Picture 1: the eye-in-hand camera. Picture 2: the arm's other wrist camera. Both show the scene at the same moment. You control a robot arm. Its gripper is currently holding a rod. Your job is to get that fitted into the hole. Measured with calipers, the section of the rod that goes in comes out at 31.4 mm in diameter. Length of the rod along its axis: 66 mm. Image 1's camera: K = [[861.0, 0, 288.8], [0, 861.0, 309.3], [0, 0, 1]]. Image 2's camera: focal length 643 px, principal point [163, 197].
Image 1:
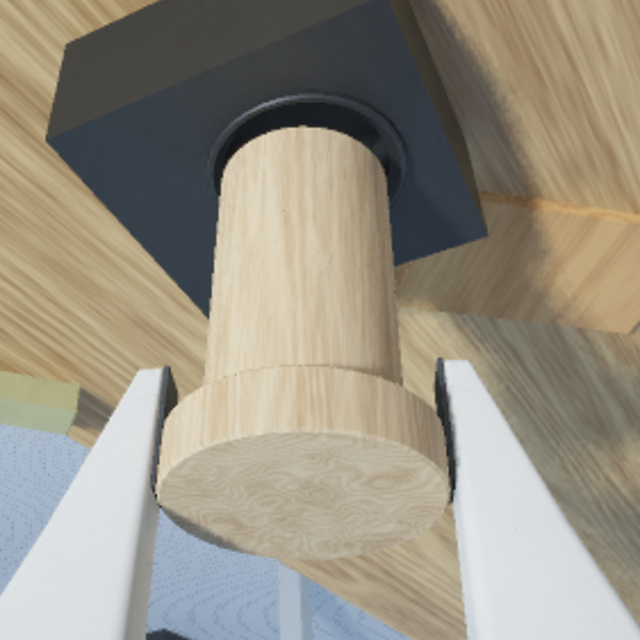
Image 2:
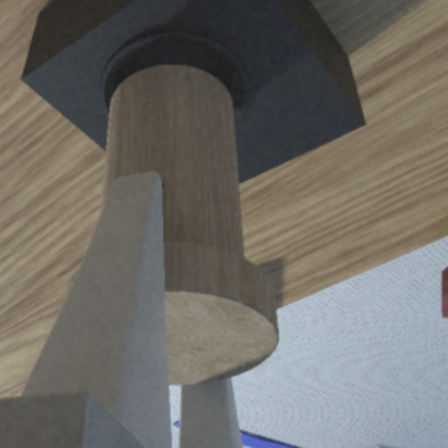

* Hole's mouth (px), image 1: [307, 177]
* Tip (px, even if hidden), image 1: [304, 184]
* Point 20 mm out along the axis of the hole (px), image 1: [312, 254]
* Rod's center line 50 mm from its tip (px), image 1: [303, 407]
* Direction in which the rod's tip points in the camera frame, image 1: [0.01, -0.79, 0.62]
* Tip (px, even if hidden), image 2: [171, 106]
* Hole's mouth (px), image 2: [174, 97]
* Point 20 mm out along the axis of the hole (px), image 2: [173, 151]
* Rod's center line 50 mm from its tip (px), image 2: [170, 272]
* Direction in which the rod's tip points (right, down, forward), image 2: [0.01, -0.79, 0.62]
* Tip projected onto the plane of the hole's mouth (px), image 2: [171, 99]
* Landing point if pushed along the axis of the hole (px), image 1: [303, 174]
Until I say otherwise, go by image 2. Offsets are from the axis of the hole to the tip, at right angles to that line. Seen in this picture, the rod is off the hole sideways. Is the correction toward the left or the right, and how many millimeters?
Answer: Toward the right, 0.7 mm
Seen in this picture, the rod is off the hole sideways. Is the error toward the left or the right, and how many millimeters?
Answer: Toward the left, 0.7 mm
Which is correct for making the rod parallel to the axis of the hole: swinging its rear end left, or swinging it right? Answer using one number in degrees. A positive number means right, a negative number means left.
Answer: -1
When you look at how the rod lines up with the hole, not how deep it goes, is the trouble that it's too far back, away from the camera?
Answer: Yes
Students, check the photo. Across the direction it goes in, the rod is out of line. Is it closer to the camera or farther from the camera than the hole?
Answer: Farther
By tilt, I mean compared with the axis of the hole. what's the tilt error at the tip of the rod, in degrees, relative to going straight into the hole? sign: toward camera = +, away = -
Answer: +3°
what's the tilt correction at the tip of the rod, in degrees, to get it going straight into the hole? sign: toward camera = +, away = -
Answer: -3°
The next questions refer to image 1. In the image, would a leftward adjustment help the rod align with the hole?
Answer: No
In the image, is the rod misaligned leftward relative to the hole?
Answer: Yes
